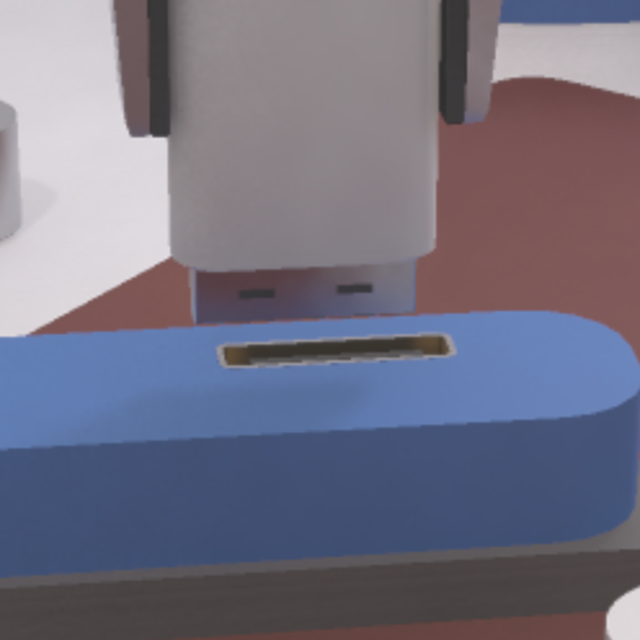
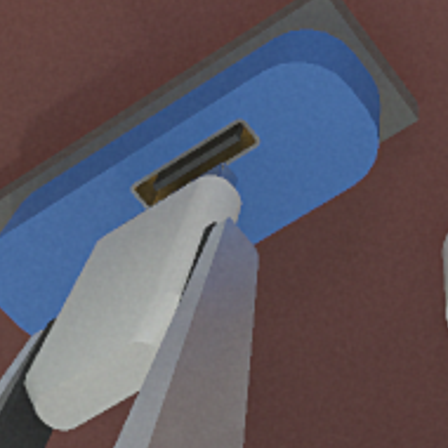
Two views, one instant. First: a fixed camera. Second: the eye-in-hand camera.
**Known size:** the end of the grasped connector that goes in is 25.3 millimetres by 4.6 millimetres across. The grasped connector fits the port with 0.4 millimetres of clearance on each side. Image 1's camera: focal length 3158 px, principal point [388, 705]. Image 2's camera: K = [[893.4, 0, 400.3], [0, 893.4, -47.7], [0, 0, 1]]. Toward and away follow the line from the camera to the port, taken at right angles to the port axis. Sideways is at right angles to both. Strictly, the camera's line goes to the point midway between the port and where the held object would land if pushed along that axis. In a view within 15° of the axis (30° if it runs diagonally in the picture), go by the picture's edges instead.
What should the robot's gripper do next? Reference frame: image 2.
Shift the grasped connector 4.8 mm towards the camera. Then slide it straight in.
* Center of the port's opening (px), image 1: [336, 350]
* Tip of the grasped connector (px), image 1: [303, 311]
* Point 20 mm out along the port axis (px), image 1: [337, 187]
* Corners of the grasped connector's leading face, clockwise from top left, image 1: [190, 309], [409, 298], [415, 314], [194, 325]
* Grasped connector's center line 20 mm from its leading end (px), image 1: [302, 144]
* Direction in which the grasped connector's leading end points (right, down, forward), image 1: [-0.01, 0.86, 0.52]
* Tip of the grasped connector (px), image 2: [177, 203]
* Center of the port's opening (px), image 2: [194, 165]
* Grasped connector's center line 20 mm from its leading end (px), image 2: [148, 271]
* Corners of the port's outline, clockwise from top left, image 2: [132, 188], [241, 121], [257, 141], [150, 208]
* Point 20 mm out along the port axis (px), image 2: [169, 227]
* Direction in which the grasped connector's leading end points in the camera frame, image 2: [0.00, -0.30, 0.95]
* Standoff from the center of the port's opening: 6.2 mm
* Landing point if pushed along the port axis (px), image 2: [185, 184]
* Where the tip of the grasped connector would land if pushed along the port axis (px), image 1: [303, 361]
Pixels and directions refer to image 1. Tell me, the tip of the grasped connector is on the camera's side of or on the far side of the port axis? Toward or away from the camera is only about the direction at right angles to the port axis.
Camera's side
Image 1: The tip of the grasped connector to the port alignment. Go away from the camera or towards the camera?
Away
